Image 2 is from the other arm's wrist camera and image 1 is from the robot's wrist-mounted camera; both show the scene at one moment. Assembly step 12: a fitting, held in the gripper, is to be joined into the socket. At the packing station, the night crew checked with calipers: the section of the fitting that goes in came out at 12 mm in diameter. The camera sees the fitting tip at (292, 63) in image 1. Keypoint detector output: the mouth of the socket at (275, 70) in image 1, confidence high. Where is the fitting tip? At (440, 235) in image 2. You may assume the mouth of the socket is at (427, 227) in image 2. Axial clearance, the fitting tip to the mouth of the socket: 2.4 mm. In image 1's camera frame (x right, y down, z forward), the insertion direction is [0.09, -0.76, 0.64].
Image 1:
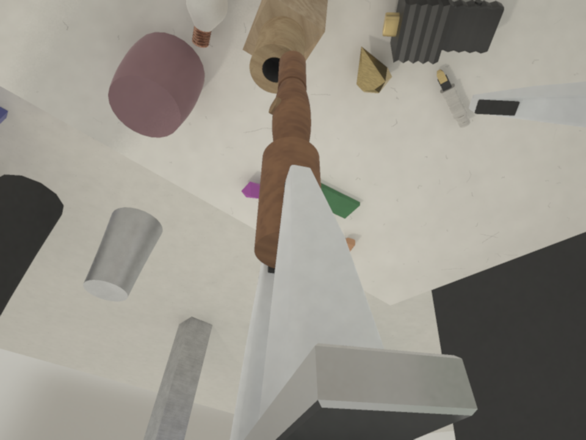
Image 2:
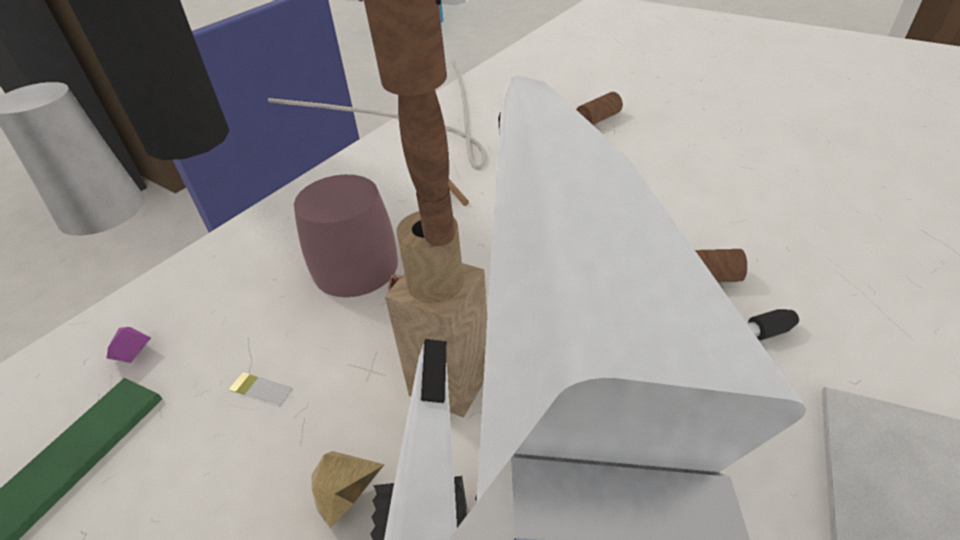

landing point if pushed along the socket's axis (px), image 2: (440, 240)
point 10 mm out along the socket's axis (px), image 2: (424, 207)
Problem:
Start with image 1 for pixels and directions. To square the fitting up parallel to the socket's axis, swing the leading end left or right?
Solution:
right
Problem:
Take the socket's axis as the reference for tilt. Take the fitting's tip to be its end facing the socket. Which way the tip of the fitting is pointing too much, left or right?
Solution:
It points too much to the left.
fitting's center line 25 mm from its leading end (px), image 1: (292, 94)
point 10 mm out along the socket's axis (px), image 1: (272, 81)
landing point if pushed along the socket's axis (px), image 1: (293, 60)
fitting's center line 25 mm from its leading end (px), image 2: (431, 183)
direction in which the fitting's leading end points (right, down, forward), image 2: [0.07, 0.67, 0.74]
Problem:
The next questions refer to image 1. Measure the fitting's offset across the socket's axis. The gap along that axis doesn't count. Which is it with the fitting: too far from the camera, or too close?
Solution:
Too close to the camera, 6.9 mm.
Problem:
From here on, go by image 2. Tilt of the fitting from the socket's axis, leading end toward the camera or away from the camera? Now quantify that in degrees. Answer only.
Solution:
5° away
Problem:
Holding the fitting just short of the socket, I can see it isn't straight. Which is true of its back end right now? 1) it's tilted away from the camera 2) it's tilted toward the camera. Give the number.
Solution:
2
